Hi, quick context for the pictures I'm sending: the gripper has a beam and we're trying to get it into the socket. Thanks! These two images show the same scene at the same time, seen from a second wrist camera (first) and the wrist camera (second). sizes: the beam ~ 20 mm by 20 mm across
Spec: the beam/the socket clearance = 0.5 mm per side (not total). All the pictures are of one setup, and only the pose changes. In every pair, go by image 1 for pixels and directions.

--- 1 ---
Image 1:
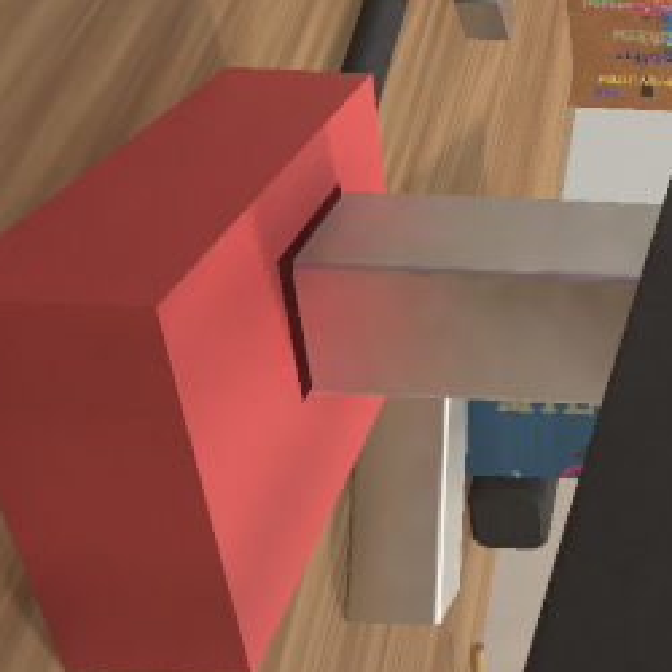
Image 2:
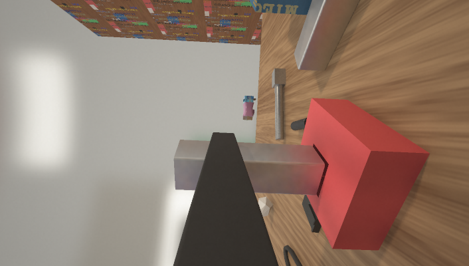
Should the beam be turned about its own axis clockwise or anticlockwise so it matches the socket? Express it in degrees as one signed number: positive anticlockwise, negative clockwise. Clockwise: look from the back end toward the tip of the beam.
0
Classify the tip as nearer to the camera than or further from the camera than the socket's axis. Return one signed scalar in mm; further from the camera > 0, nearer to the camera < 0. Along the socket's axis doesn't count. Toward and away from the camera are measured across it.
0.0
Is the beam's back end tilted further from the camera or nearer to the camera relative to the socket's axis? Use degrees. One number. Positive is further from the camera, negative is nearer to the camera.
0
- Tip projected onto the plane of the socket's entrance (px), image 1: (322, 288)
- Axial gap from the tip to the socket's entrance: 1.4 mm

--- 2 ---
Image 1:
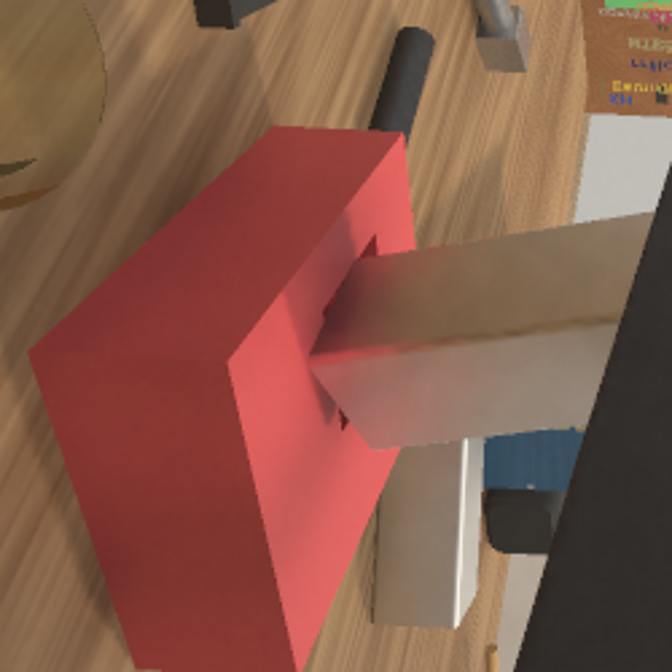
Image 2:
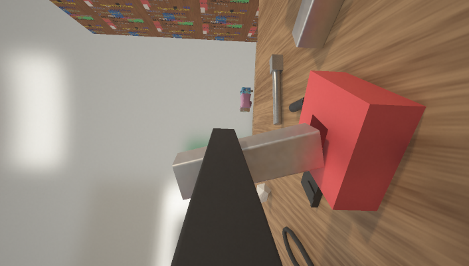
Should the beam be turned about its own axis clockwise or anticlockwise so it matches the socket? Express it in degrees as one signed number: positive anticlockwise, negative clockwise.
-12
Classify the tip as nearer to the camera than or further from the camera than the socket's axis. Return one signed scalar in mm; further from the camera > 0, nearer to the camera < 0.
-4.9
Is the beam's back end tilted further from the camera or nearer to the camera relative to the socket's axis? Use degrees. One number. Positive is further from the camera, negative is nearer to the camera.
-12
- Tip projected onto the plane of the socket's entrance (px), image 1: (344, 352)
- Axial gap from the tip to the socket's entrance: 3.0 mm
